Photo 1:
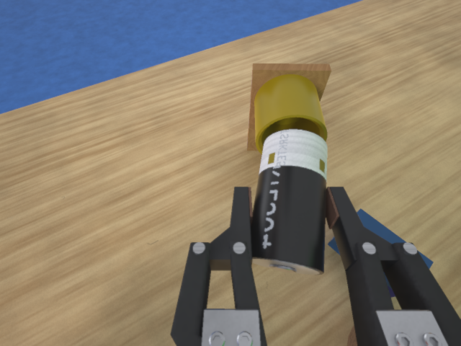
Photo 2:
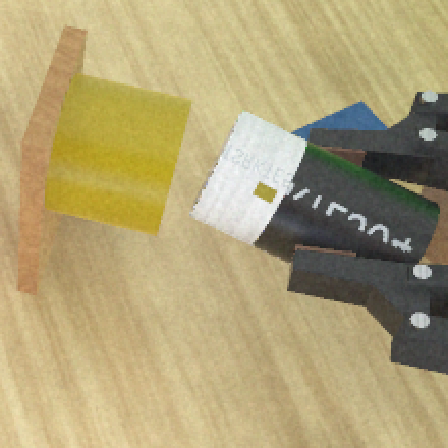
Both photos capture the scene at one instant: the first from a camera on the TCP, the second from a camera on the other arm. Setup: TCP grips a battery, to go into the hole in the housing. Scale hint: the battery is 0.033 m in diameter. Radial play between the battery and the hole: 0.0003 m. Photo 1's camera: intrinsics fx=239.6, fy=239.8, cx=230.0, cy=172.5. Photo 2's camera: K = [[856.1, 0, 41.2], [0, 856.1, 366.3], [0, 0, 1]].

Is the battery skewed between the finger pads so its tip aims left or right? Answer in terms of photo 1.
right
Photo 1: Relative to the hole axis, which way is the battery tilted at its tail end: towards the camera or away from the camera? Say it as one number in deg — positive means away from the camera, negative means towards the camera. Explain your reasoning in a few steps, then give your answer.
If it were straight, the battery would be seen about 51° from end-on
It's seen about 56° from end-on
Its tail end leans 56 - 51 = 5° away from the camera, so its tip points towards the camera
Answer: 5
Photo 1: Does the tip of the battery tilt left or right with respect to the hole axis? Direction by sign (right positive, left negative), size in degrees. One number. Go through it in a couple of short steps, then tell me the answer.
Tip at x=294, y=147
50 mm back along its center line: x=285, y=241
If it were straight, that would be at x=307, y=239
The difference has a component of 22.9 px left
At about 2.36 px/mm, that's 22.9 / 2.36 = 9.7 mm
Its tail end leans asin(9.7 / 50) = 11° that way, so its tip points right
Answer: 11
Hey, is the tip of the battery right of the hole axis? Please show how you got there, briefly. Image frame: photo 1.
Tip at x=294, y=147, hole at x=290, y=141
Gap along the axis ≈ 10.8 mm
Pushed straight in, it lands at x=292, y=133
Its miss has a component of 2.9 px right
Scale that way ≈ 1.8 px/mm
Offset = 2.9 / 1.8 = 1.6 mm
Answer: yes
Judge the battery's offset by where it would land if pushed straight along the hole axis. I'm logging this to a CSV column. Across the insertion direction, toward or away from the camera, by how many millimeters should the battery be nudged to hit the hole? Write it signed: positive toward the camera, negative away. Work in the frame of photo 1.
-6.6
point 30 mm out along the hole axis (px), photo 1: x=296, y=185
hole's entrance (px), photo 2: x=174, y=169
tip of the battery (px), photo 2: x=214, y=163
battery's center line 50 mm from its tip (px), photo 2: x=370, y=238
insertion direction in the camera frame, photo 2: [-0.96, -0.25, 0.08]
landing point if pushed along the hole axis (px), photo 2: x=178, y=154
